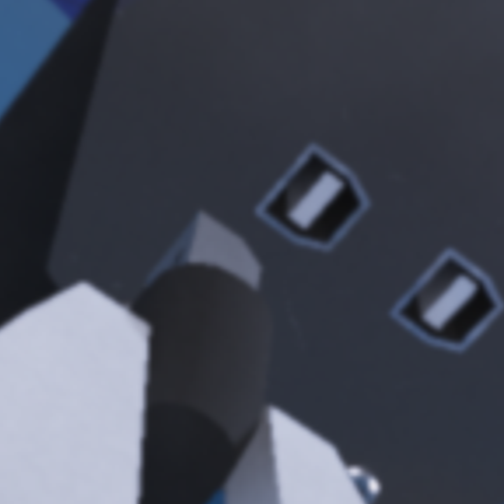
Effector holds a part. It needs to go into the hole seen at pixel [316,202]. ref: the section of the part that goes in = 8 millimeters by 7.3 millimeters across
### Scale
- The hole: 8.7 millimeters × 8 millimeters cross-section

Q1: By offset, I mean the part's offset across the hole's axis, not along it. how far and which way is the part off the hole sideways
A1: 11 mm left
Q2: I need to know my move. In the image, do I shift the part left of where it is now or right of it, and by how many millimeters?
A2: Right of it, 11 mm
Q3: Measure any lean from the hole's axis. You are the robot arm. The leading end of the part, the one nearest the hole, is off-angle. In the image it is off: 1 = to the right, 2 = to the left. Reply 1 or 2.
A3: 1
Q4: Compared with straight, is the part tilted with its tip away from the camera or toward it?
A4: It's tilted with its tip toward the camera.
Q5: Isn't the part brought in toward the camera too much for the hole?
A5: Yes
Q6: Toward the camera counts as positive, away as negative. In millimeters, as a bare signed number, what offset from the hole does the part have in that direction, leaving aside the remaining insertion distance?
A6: 6
